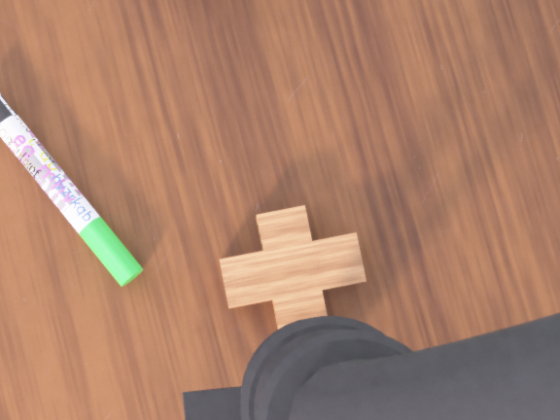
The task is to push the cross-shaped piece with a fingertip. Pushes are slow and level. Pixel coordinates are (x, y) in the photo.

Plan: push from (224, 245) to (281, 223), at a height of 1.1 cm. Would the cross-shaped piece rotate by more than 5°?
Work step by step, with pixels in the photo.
In the photo, it goes mostly right.
The center of mass is at (291, 271).
The push's line passes above the center of mass.
Pushing right, above the center of mass, turns it clockwise.
Answer: Yes.
